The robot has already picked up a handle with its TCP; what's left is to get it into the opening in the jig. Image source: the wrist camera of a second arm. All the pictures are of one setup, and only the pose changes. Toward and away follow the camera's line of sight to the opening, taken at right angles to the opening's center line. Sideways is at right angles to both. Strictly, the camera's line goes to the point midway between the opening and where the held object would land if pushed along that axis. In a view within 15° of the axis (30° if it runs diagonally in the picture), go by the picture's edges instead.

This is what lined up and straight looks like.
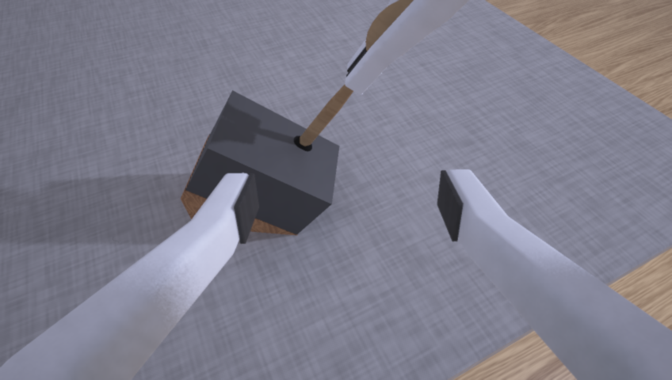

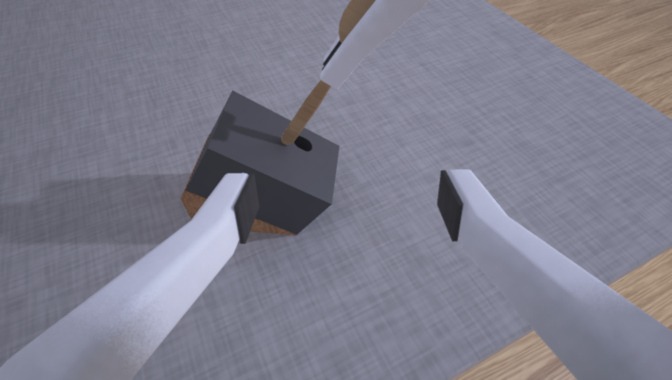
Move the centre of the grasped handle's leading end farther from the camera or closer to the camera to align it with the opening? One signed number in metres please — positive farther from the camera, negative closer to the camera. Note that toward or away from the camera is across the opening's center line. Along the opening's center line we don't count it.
+0.012

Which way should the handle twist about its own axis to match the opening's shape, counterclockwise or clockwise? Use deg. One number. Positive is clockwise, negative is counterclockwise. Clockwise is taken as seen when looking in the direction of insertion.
0

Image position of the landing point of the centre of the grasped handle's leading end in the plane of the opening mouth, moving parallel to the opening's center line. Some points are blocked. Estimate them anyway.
(285, 142)

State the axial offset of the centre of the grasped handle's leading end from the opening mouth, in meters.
0.000

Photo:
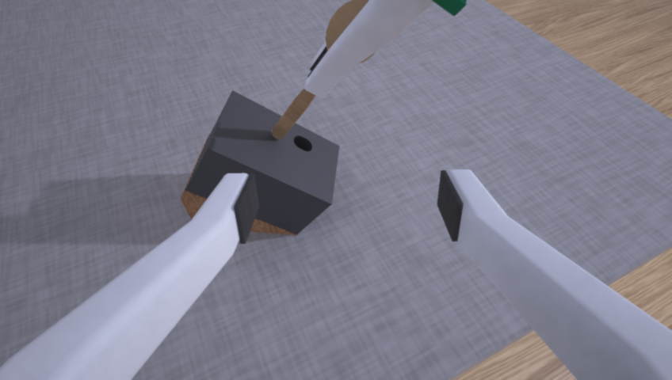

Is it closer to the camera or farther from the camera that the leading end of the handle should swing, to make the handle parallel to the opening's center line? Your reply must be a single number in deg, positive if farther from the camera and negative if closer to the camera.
-10

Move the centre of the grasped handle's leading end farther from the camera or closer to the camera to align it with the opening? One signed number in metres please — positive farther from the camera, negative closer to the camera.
+0.012

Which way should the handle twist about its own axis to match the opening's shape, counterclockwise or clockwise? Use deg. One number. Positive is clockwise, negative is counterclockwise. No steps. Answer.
-15

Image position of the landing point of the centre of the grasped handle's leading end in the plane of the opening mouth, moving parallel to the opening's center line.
(275, 136)

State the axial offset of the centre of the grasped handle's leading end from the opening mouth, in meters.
0.001

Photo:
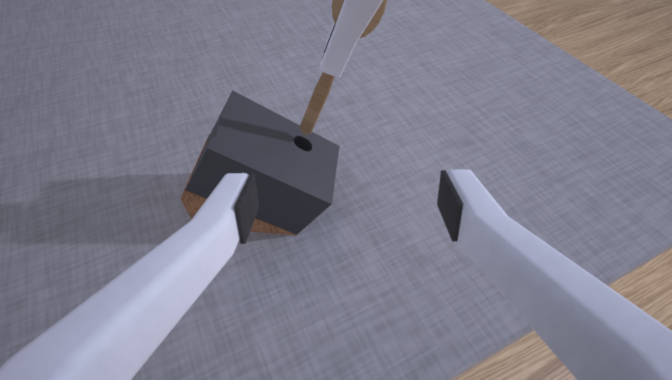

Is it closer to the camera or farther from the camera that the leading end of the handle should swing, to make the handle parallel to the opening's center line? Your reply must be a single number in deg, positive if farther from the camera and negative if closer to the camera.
-10

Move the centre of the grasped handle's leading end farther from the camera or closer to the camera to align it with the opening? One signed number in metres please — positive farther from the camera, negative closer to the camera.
0.000

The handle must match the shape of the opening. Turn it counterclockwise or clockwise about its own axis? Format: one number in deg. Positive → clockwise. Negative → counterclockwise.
-16

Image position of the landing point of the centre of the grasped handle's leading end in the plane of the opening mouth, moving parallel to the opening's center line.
(298, 139)

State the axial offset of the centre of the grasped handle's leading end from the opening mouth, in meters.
0.010

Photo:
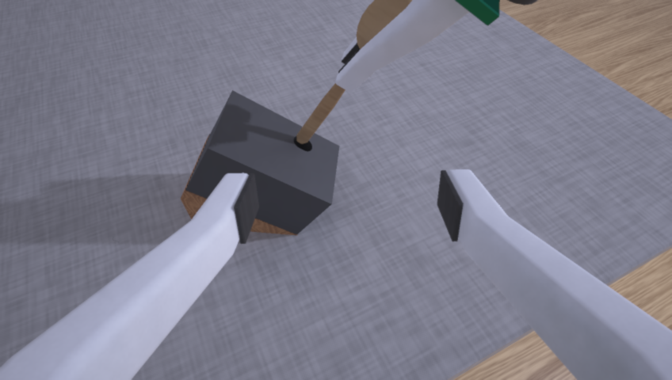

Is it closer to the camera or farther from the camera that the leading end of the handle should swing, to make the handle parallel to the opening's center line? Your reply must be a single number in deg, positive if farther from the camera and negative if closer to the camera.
-2

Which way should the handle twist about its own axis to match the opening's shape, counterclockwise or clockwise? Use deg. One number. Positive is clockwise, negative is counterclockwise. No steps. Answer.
-6

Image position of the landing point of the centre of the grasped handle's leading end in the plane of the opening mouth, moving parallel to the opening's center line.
(299, 141)

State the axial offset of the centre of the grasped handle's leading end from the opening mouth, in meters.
0.001

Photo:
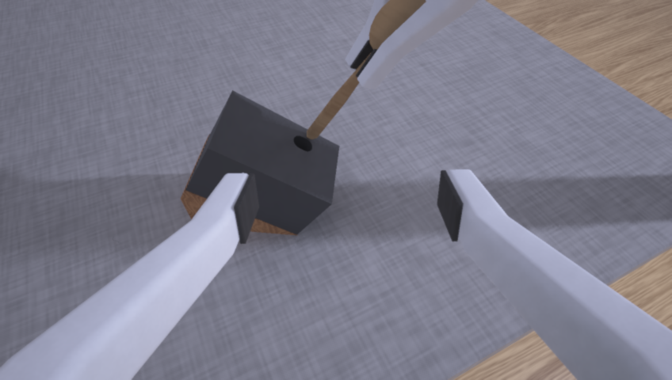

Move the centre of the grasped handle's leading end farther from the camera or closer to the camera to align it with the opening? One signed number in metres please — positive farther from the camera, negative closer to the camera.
-0.011

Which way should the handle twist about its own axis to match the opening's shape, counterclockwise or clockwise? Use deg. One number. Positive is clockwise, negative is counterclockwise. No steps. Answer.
+1

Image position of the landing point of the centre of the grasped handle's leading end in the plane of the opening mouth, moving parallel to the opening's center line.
(309, 137)

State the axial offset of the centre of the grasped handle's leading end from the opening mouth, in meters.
0.000

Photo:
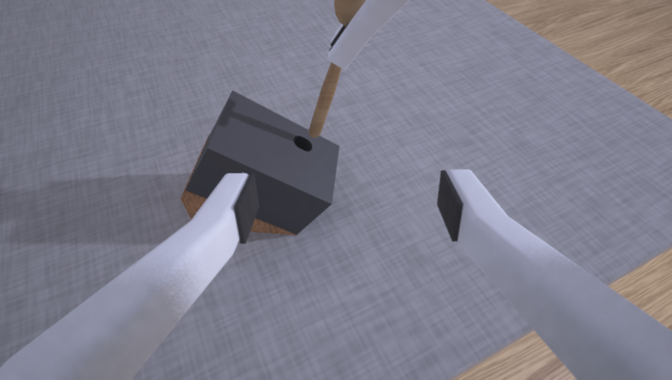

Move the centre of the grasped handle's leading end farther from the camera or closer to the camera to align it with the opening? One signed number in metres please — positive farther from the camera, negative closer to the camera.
-0.004

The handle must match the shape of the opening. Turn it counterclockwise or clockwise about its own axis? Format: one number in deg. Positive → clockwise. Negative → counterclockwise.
+22

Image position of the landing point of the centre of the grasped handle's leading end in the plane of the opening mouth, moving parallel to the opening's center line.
(307, 142)

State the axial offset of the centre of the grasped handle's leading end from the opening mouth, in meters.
0.009
